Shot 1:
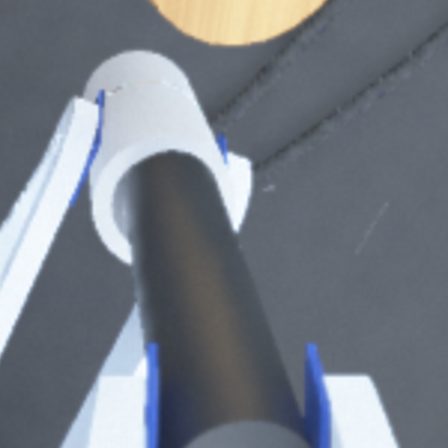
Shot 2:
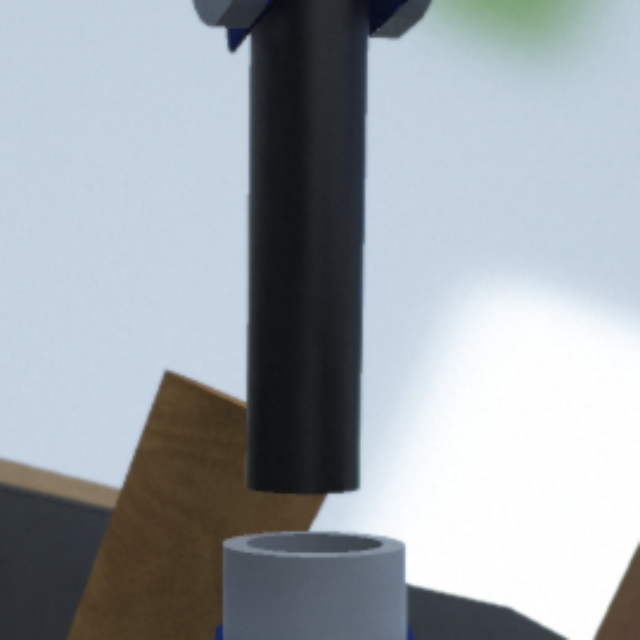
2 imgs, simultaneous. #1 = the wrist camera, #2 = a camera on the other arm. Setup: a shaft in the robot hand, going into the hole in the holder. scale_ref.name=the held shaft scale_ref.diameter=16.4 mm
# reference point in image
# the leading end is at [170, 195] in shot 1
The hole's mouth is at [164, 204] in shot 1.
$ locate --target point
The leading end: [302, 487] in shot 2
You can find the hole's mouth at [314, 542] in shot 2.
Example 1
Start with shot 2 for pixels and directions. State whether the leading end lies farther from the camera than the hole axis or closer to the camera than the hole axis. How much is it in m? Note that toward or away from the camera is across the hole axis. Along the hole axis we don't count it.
Farther, 0.004 m

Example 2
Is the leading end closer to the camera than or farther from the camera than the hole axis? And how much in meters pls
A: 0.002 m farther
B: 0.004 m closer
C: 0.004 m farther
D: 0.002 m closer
C

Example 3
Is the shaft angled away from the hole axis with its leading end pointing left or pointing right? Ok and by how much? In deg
Left, 0.7°

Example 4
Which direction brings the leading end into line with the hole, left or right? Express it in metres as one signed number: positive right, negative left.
0.002

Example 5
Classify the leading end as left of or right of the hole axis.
Left

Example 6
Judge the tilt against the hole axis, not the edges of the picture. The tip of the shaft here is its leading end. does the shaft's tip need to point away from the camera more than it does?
no
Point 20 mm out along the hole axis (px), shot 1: [176, 249]
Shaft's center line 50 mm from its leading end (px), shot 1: [209, 348]
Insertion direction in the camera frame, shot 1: [-0.09, -0.29, 0.95]
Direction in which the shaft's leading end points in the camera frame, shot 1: [-0.09, -0.33, 0.94]
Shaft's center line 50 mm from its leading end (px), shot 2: [307, 133]
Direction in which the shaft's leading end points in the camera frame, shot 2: [-0.01, 1.00, 0.07]
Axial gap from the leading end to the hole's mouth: 0.007 m
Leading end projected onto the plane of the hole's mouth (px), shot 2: [302, 538]
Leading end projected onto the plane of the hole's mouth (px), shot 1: [166, 180]
